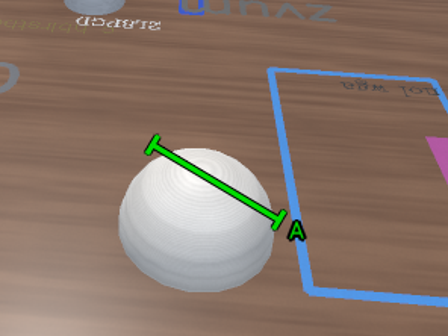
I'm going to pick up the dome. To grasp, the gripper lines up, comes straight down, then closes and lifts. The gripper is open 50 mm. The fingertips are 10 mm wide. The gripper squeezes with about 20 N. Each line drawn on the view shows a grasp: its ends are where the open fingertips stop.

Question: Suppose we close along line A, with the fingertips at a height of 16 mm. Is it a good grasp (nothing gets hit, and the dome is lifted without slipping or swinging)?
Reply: No
